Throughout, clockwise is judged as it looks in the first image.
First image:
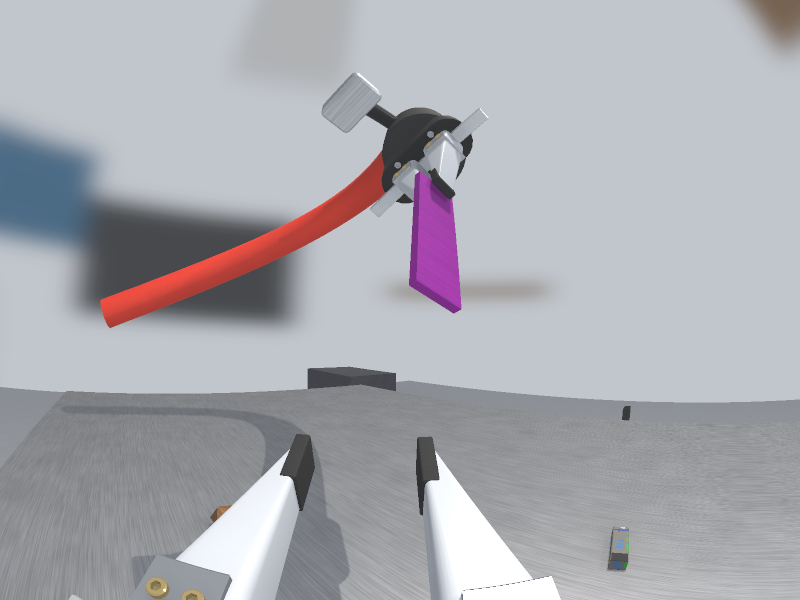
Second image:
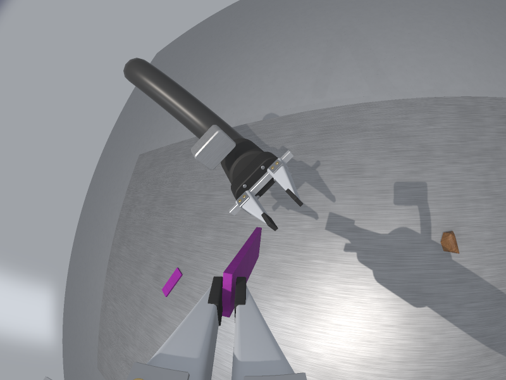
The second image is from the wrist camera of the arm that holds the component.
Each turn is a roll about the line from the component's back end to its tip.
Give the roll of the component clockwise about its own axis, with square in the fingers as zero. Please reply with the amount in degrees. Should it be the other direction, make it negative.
-5
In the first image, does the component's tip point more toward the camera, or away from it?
toward
